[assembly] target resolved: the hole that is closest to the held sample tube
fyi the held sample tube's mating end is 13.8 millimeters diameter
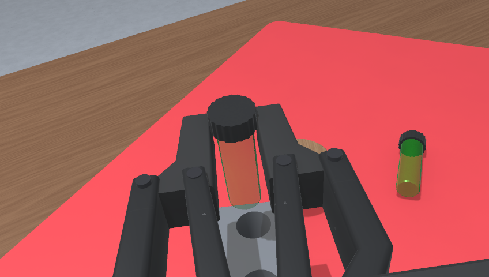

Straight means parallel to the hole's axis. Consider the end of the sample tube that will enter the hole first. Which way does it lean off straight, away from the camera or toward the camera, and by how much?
Away from the camera, 6°
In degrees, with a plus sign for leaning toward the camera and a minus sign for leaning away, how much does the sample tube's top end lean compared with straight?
+6°
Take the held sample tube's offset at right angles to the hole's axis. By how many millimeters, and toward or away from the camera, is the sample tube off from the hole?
2 mm toward the camera.
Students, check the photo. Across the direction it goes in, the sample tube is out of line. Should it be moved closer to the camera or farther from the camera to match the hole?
Farther
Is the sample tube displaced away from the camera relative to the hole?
No
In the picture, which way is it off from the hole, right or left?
left
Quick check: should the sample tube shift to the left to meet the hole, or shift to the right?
It should shift to the right.
